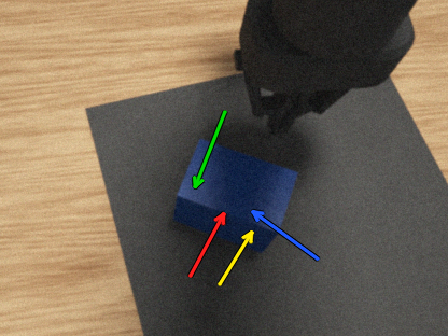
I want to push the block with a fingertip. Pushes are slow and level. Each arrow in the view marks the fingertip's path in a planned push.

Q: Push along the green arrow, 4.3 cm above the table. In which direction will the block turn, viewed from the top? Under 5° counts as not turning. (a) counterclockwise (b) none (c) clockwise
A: a

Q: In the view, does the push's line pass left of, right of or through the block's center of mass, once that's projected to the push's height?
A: Left of it

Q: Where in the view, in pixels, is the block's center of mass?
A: [231, 197]

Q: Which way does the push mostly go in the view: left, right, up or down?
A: down

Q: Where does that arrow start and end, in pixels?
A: From [224, 111] to [195, 186]
